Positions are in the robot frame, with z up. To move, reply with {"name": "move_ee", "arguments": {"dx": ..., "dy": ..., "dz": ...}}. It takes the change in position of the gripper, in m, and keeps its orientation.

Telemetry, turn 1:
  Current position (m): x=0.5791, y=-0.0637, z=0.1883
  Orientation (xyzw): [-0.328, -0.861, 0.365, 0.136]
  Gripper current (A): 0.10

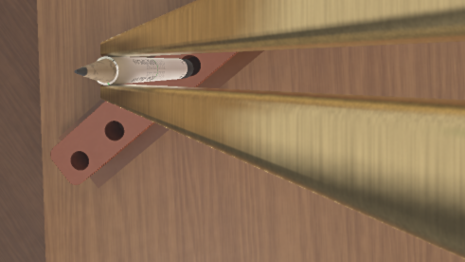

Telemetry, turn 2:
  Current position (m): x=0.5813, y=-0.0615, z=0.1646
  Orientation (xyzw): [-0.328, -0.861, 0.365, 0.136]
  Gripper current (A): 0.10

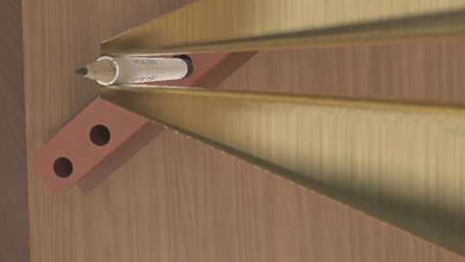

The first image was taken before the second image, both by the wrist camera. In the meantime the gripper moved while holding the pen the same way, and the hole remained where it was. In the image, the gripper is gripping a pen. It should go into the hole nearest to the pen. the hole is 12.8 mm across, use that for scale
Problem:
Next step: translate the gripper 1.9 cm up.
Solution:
{"name": "move_ee", "arguments": {"dx": 0.0000, "dy": 0.0000, "dz": 0.0190}}
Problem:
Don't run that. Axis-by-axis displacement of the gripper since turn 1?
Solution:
x=0.0022, y=0.0022, z=-0.0237
